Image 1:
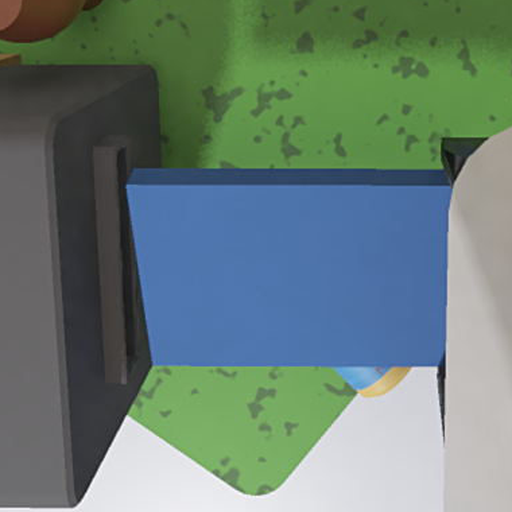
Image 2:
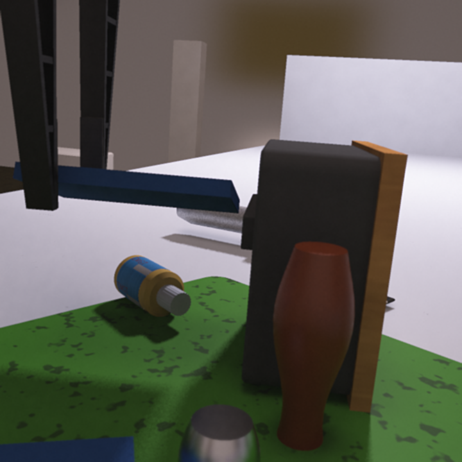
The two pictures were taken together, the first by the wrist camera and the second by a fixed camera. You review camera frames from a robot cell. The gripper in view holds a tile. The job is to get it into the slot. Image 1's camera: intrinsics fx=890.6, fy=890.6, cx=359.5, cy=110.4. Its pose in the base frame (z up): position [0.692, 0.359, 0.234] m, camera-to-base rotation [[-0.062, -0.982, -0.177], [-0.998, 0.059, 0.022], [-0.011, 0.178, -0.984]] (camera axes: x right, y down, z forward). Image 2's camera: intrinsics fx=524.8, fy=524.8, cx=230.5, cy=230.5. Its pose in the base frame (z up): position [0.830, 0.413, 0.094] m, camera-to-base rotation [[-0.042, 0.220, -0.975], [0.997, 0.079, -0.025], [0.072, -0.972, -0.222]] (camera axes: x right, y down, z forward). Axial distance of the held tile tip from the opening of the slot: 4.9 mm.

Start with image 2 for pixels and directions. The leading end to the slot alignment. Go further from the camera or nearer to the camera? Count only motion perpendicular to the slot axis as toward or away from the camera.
further

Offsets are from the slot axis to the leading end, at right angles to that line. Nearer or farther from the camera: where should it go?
farther

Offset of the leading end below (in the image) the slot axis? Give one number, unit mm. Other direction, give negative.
-7.1

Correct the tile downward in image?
Yes

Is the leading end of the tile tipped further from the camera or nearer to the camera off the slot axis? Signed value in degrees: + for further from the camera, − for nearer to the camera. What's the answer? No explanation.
0

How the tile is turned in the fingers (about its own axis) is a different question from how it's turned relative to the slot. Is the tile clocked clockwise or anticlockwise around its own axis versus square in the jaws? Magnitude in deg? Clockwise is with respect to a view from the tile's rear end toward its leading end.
18° anticlockwise

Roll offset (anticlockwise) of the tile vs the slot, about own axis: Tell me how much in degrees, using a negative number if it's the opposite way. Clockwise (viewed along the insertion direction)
18
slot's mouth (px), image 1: x=128, y=259
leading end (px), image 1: x=143, y=271
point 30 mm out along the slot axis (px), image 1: x=269, y=259
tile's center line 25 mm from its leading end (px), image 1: x=265, y=271
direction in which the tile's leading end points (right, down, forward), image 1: [-1.00, 0.00, 0.01]
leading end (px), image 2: x=235, y=198
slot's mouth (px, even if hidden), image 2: x=247, y=218
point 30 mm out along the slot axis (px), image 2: x=170, y=211
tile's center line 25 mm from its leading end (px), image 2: x=171, y=193
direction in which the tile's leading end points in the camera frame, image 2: [0.99, 0.09, -0.09]
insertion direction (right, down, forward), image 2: [0.99, 0.09, -0.09]
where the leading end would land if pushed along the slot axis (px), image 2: x=248, y=199
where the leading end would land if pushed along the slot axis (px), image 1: x=119, y=271
